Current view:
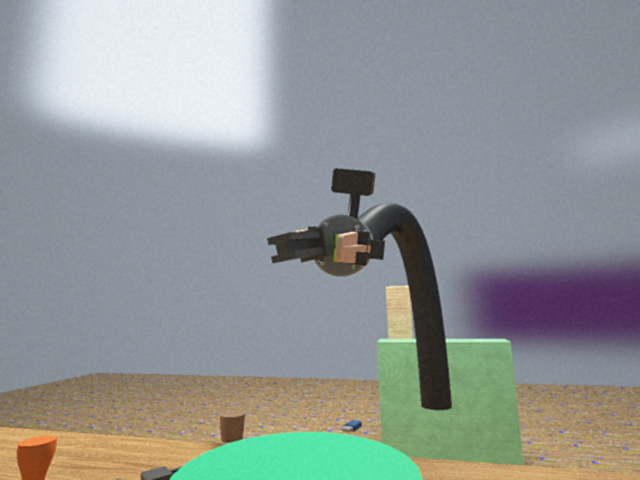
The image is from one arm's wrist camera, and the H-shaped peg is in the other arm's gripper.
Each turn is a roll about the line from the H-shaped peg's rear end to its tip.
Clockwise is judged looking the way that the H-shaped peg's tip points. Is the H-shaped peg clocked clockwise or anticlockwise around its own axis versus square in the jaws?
Clockwise
